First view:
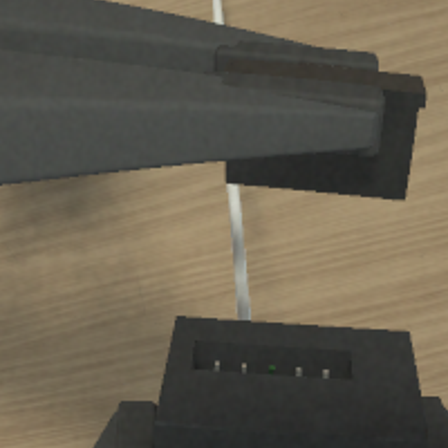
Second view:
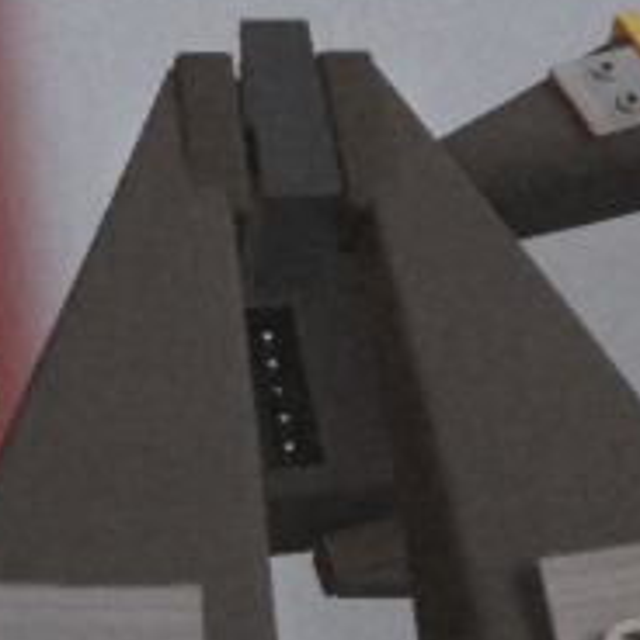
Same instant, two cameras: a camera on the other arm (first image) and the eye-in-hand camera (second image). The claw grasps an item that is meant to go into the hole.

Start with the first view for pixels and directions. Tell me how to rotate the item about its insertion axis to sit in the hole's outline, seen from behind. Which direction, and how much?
Counterclockwise, 4 degrees
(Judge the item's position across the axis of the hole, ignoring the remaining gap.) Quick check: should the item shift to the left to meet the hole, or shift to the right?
It should shift to the left.
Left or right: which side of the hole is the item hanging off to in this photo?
right
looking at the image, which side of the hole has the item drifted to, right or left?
right
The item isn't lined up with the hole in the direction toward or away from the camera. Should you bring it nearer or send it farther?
Nearer
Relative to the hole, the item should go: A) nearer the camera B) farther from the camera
A
